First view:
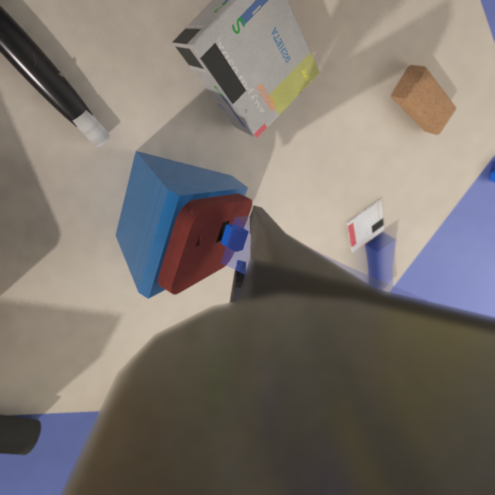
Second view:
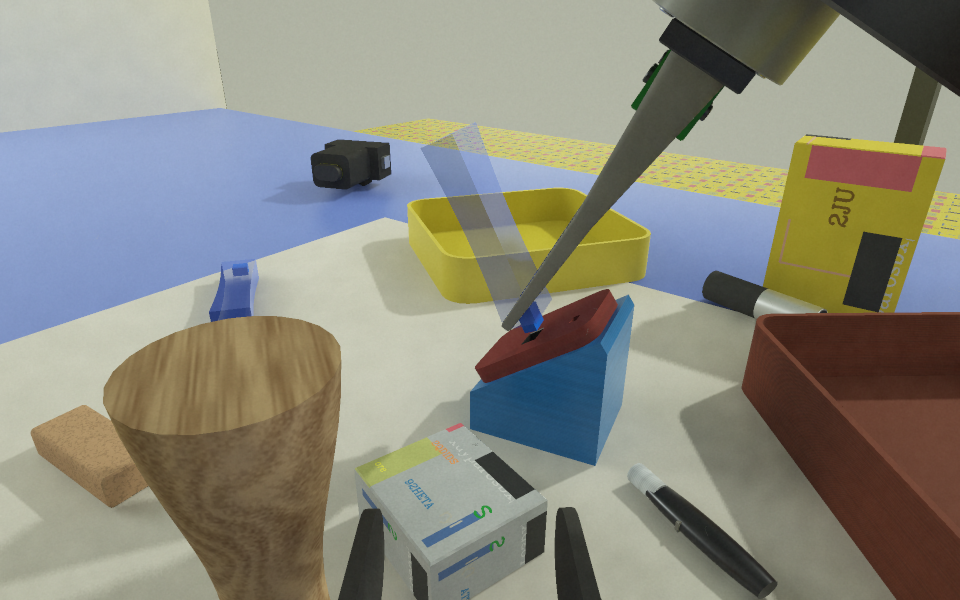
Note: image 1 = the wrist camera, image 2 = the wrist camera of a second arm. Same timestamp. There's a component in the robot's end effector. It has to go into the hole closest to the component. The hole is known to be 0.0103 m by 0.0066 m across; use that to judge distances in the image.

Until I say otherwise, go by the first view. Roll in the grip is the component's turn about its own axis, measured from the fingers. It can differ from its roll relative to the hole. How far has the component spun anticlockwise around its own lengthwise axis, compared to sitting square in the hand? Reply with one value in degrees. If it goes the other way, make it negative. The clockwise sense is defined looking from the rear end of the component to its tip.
-4
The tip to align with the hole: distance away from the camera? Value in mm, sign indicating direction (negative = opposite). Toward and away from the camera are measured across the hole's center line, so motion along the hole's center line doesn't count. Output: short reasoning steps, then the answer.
The first view: tip at [227, 233], hole at [222, 231]
The second view: tip at [534, 326], hole at [532, 336]
Let g be the gap along the axis, d the offset away from the first view's camera, and s the offset downward in the first view
s ≈ -0.3 mm
In the first view it looks 1.9 mm out along the axis: 0.94 g + 0.35 d = 1.9
In the second view it looks 2.6 mm across the axis (right is positive): -0.6 d + 0.8 s = 2.6
Solving: g = 3.8 mm, d = -4.7 mm
Answer: 4.7
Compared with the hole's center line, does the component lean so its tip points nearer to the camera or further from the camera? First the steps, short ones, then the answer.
Tip at [227, 233]
10 mm back along its center line: [245, 243]
If it were straight, that would be at [246, 243]
The difference has a component of 1.1 px nearer to the camera
At about 0.65 px/mm, that's 1.1 / 0.65 = 1.7 mm
Its rear end leans asin(1.7 / 10) = 10° that way, so its tip points further from the camera
Answer: further
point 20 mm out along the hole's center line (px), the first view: [260, 252]
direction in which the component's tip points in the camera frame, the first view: [-0.79, -0.43, 0.43]
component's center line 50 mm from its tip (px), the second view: [482, 210]
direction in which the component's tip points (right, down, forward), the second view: [0.41, 0.87, 0.27]
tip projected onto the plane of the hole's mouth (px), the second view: [539, 334]
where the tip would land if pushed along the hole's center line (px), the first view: [219, 229]
